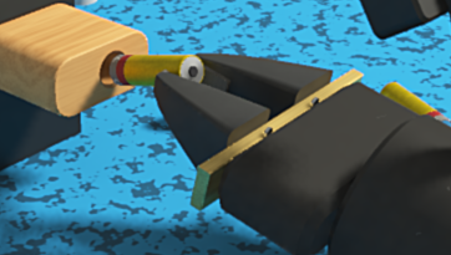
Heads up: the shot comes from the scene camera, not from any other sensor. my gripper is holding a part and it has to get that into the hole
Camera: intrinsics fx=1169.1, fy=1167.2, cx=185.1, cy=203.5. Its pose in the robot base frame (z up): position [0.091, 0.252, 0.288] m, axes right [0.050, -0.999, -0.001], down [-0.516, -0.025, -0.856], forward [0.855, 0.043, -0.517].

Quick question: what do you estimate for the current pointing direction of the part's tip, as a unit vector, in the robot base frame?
[0.66, 0.69, -0.31]
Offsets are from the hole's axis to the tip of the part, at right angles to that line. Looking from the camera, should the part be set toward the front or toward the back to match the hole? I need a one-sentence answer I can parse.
It should be set toward the front.
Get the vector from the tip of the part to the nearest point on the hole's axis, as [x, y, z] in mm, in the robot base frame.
[-1.4, 1.1, 0.0]
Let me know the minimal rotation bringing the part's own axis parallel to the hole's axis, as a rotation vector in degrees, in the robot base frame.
[14, -11, 5]
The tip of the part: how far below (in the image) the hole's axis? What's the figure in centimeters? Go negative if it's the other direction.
-0.10
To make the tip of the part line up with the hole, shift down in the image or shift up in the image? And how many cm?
Down, 0.10 cm
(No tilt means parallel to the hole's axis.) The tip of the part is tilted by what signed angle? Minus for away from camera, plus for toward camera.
-14°
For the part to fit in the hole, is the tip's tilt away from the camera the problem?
Yes
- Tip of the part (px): [121, 70]
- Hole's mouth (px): [113, 69]
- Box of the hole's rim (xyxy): [101, 53, 124, 85]
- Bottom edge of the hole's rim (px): [107, 84]
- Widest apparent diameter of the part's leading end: 31 px
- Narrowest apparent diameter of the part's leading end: 24 px
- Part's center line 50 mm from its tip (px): [192, 71]
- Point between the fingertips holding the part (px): [174, 71]
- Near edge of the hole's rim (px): [103, 65]
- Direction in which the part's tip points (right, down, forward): [-0.65, -0.10, 0.75]
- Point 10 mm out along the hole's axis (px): [128, 75]
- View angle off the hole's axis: 49 degrees
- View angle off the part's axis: 38 degrees
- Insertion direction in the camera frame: [-0.74, -0.34, 0.57]
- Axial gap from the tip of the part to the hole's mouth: 0.33 cm
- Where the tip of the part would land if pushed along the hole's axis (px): [116, 68]
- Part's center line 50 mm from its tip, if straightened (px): [202, 102]
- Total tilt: 18 degrees
